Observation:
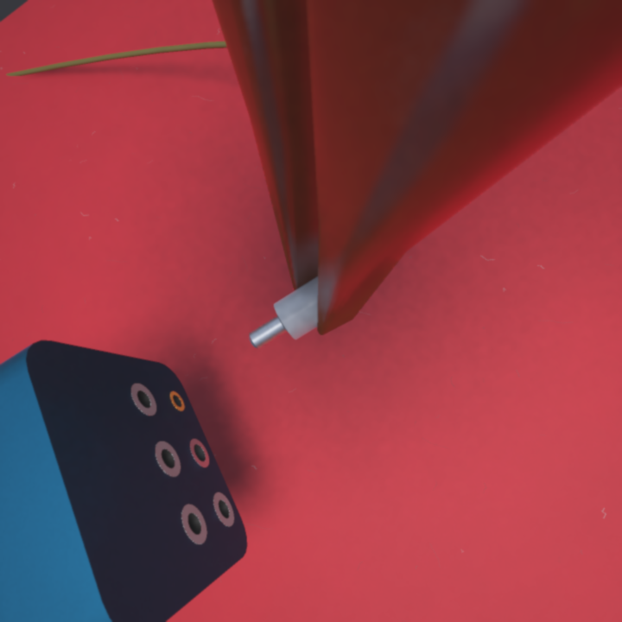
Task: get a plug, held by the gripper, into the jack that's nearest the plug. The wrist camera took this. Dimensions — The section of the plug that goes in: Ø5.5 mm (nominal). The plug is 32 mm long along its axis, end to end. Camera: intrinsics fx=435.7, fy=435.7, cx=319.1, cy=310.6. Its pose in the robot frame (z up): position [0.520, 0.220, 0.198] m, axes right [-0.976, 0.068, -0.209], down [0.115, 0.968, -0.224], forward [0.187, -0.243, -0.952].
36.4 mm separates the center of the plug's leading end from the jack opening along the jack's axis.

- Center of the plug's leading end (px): [252, 342]
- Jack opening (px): [144, 399]
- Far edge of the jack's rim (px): [148, 396]
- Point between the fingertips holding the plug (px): [323, 304]
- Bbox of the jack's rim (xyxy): [136, 390, 150, 408]
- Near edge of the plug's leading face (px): [251, 343]
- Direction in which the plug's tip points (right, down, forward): [-0.85, 0.53, 0.06]
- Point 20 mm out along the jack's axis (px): [201, 364]
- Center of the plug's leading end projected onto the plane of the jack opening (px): [145, 407]
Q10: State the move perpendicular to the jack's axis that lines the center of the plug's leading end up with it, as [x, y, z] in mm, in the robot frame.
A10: [1.1, -2.4, -0.7]
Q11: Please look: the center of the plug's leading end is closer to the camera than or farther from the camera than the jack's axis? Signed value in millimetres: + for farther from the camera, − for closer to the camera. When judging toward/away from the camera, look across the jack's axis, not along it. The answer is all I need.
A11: -2
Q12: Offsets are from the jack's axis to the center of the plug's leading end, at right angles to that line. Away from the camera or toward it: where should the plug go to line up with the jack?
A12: Away from it
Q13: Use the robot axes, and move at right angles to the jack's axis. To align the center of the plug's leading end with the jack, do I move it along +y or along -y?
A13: -y
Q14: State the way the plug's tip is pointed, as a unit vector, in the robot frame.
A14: [0.90, 0.44, 0.00]
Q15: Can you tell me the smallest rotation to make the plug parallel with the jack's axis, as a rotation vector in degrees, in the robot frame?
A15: [0, 0, 0]
